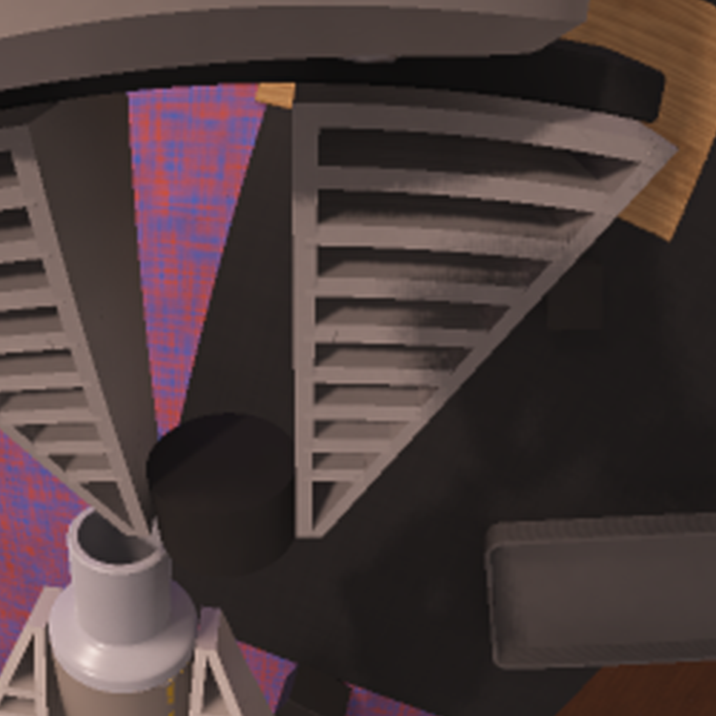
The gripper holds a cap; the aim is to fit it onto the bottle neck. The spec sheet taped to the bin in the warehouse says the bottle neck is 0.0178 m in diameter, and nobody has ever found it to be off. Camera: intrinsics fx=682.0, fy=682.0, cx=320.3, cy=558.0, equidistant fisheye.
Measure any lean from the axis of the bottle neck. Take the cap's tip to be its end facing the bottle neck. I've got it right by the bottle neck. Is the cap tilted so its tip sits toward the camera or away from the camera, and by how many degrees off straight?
Tip away from the camera, 4°

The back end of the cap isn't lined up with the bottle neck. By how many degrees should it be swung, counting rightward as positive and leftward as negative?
+10°

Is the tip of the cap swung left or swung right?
It's swung right.

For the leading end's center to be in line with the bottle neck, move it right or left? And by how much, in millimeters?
Left, 18 mm
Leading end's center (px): (228, 524)
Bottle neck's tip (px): (120, 533)
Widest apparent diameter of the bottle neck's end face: 105 px
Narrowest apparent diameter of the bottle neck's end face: 74 px
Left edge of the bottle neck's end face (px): (67, 530)
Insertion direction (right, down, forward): [-0.19, 0.70, 0.69]
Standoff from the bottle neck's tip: 3 mm
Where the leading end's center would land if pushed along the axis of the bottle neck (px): (226, 537)
